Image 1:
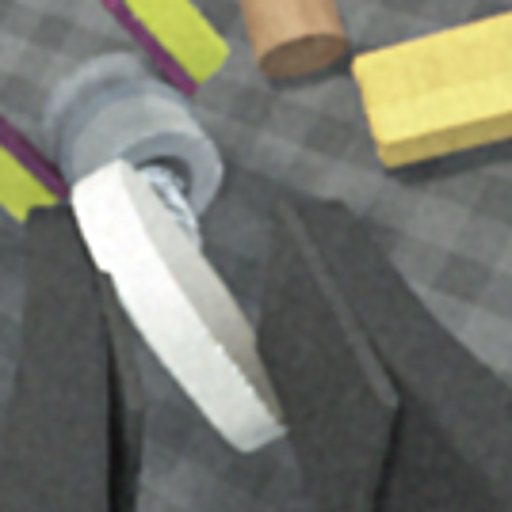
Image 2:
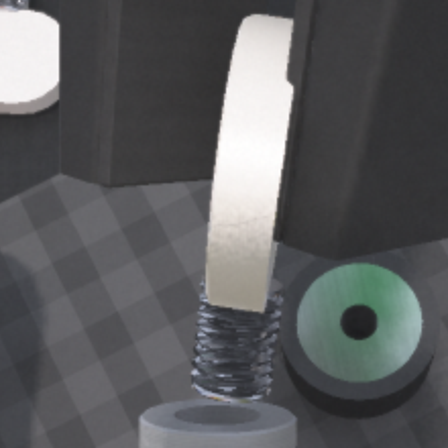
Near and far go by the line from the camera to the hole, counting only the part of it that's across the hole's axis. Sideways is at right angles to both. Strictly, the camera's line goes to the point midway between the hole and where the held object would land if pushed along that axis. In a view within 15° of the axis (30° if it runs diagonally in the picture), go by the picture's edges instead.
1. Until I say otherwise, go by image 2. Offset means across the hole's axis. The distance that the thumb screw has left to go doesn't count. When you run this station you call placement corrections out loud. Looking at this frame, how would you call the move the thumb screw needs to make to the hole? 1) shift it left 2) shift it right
1
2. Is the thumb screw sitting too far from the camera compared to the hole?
No
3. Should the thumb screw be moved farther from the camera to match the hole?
Yes
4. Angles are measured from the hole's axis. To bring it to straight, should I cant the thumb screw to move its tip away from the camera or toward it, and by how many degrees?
Tip toward the camera, 10.2°
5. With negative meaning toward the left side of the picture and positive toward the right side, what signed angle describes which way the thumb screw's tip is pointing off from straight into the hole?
-6.5°
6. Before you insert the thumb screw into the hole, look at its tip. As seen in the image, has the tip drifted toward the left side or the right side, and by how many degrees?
The left side, 6.5 degrees
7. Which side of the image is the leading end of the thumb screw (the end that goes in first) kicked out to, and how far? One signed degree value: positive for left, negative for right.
6.5°
